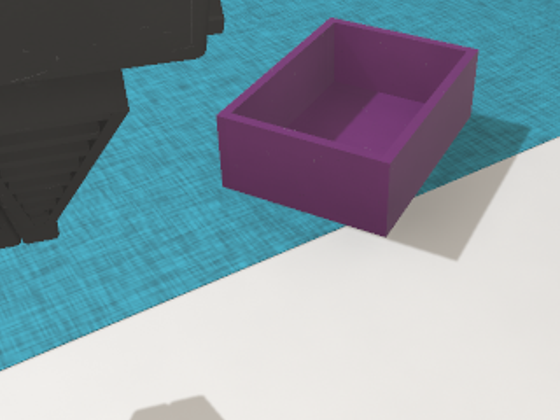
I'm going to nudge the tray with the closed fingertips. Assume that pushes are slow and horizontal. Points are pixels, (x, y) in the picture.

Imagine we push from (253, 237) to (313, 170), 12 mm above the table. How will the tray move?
It slides along with almost no turn.
